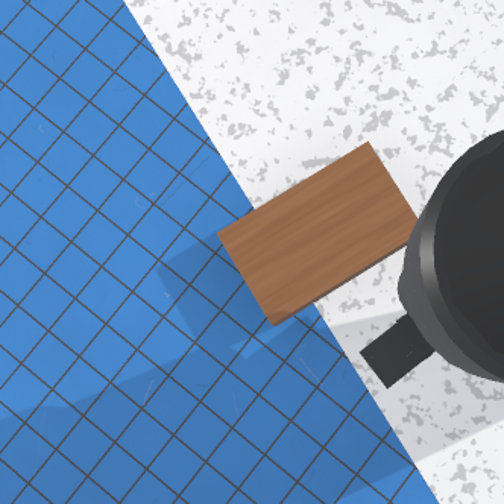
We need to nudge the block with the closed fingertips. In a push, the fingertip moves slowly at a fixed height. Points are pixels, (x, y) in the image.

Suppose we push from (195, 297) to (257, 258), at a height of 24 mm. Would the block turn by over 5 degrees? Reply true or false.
false
